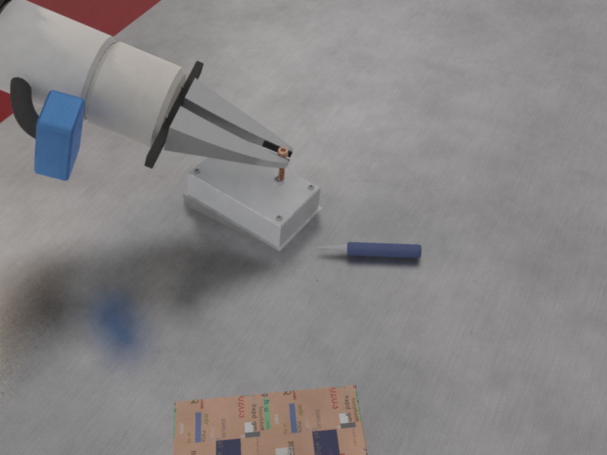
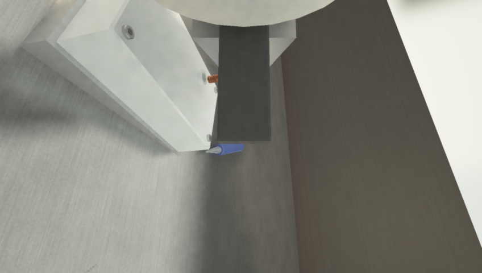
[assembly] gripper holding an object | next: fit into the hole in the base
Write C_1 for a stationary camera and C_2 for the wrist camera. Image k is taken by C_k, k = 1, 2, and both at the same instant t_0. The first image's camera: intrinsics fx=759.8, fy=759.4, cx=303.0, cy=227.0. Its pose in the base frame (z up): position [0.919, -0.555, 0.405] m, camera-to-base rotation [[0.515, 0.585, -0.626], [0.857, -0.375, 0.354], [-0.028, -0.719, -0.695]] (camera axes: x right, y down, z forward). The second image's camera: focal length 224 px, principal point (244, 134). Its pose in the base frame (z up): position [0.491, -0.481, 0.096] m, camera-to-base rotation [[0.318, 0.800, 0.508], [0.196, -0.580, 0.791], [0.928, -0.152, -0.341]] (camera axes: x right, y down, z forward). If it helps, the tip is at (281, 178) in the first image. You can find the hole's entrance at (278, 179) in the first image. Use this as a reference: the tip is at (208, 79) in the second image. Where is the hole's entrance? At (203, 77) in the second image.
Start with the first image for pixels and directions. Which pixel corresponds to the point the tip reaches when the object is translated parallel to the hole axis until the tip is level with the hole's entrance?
(280, 180)

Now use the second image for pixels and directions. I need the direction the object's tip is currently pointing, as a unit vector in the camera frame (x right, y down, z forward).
[-0.97, 0.09, 0.24]

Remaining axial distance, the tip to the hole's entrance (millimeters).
2.2 mm

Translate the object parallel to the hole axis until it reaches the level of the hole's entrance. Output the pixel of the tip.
(205, 80)

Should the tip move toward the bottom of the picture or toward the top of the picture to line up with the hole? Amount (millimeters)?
Up, 2.1 mm

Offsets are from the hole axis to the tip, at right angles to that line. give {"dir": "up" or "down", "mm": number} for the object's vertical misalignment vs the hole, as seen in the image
{"dir": "down", "mm": 2.1}

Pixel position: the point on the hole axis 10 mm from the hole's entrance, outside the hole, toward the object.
(218, 74)

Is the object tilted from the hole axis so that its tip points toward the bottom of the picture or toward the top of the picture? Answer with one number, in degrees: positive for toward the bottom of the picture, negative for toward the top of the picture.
0

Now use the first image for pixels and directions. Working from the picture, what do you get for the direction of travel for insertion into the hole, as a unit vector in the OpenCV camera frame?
[-0.08, 0.66, 0.74]

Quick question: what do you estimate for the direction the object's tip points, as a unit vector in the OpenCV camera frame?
[-0.08, 0.66, 0.74]

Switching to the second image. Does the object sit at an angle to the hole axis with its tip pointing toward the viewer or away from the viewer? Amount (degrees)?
Hard to tell from this view: somewhere between 19 degrees toward and 11 degrees away. I'd look again from closer, or from another side.

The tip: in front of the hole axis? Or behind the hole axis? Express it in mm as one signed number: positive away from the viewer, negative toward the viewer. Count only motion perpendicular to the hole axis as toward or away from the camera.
1.4

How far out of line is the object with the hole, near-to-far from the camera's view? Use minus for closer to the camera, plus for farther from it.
+1.4 mm

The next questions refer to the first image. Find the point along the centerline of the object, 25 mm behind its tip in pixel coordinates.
(282, 154)
